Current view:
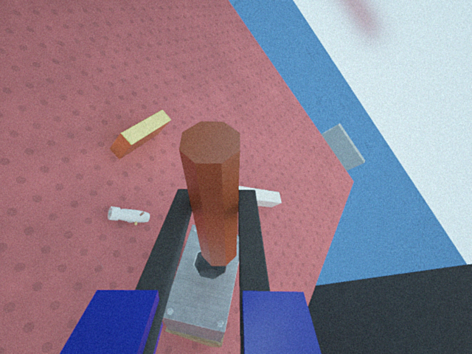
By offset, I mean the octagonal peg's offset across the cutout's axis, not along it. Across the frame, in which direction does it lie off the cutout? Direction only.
right
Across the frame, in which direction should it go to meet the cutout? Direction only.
left
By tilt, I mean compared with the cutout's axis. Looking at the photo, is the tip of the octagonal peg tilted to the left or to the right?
To the right.
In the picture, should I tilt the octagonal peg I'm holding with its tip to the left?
Yes
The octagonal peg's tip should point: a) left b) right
a
